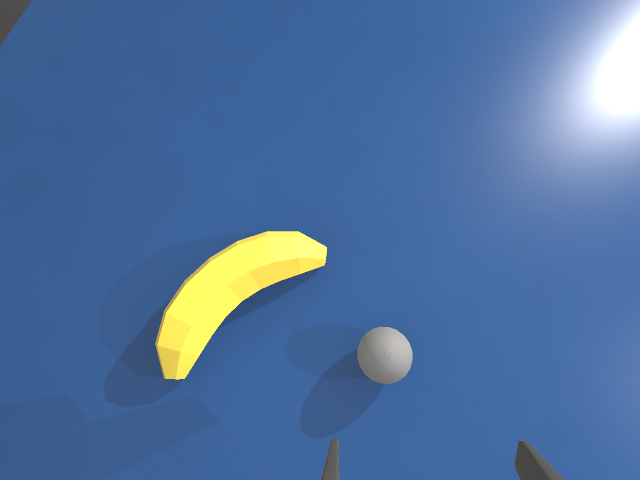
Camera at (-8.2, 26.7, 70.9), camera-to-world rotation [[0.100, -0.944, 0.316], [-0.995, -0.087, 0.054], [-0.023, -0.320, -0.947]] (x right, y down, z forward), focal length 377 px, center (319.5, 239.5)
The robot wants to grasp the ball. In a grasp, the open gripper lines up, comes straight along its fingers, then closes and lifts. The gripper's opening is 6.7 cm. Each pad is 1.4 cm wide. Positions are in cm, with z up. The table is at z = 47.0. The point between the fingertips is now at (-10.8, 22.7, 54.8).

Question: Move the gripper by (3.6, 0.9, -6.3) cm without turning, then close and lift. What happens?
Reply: It's held firmly, and lifts cleanly.

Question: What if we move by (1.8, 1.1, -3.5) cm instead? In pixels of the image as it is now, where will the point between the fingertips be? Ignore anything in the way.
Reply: (386, 391)

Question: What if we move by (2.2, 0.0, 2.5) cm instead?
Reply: (446, 392)

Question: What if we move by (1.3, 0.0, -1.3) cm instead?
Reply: (419, 411)

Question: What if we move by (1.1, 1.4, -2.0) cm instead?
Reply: (384, 409)

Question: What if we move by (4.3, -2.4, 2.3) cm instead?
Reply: (512, 338)

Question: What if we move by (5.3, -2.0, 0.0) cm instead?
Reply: (476, 315)

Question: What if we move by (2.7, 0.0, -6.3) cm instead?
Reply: (399, 374)

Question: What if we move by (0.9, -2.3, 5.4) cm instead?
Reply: (574, 467)
